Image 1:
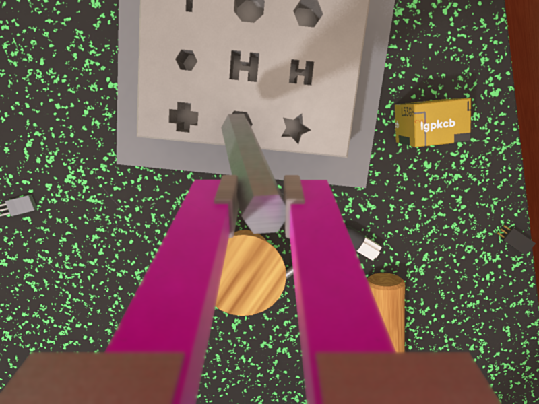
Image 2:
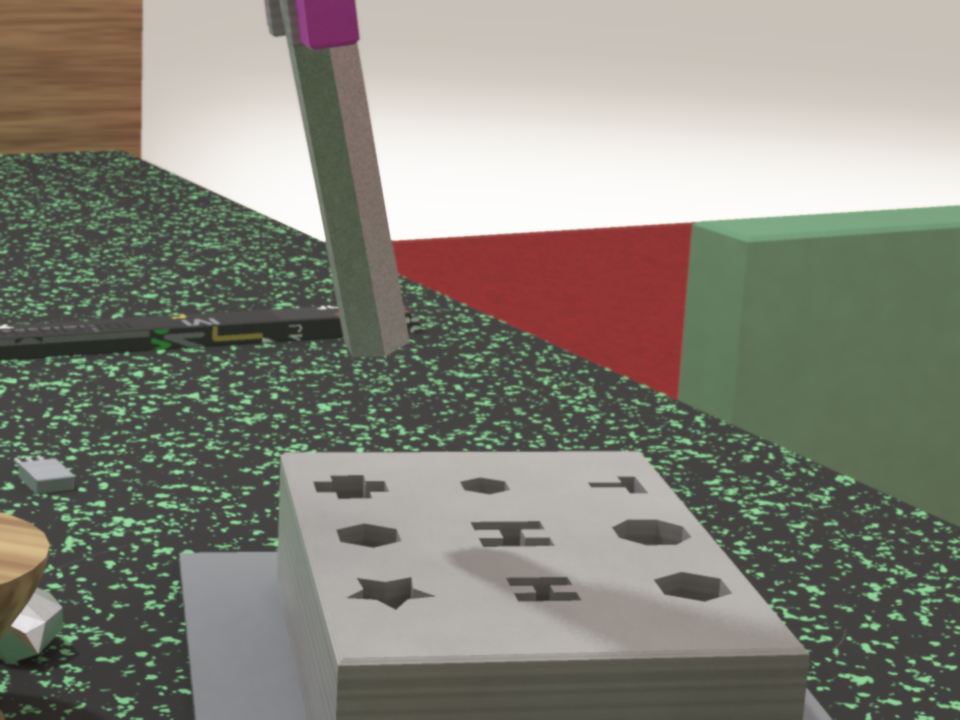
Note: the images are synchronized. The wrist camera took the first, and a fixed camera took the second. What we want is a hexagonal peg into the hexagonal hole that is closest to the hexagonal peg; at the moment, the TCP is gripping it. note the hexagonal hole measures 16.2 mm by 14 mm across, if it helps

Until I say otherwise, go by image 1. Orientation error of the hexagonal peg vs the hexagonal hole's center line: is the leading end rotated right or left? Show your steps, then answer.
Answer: Leading end at (236, 126)
50 mm back along its center line: (248, 163)
If it were straight, that would be at (227, 133)
The difference has a component of 20.0 px right
At about 2.56 px/mm, that's 20.0 / 2.56 = 7.8 mm
Its tail end leans asin(7.8 / 50) = 9° that way, so its leading end points left
Answer: Left

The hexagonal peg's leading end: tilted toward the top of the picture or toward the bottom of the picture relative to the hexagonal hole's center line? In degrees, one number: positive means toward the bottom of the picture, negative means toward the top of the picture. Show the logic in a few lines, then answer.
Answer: Leading end at (236, 126)
50 mm back along its center line: (248, 163)
If it were straight, that would be at (227, 133)
The difference has a component of 31.1 px toward the bottom of the picture
At about 2.57 px/mm, that's 31.1 / 2.57 = 12.1 mm
Its tail end leans asin(12.1 / 50) = 14° that way, so its leading end points toward the top of the picture
Answer: -14

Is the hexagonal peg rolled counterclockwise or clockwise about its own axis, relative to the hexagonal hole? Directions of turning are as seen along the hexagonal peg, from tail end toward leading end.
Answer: Counterclockwise
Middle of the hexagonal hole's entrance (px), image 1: (239, 122)
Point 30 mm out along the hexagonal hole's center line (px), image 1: (236, 125)
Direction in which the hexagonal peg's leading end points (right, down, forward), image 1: [-0.17, -0.45, 0.87]
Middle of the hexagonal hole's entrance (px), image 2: (368, 535)
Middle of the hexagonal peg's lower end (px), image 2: (377, 342)
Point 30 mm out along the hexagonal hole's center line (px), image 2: (374, 409)
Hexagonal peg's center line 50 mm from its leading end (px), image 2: (338, 132)
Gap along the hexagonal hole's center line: 45.6 mm
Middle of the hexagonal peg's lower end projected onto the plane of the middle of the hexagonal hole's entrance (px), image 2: (368, 536)
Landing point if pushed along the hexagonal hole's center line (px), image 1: (240, 123)

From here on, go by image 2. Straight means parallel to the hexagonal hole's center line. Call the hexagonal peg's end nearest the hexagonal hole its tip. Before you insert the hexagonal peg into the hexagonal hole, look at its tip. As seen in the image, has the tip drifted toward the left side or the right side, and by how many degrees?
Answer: The right side, 11 degrees

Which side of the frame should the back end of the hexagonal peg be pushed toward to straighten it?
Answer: Right

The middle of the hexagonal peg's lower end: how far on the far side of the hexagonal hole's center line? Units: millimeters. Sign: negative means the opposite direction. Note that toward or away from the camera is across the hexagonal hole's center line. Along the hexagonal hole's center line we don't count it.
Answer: -0.8
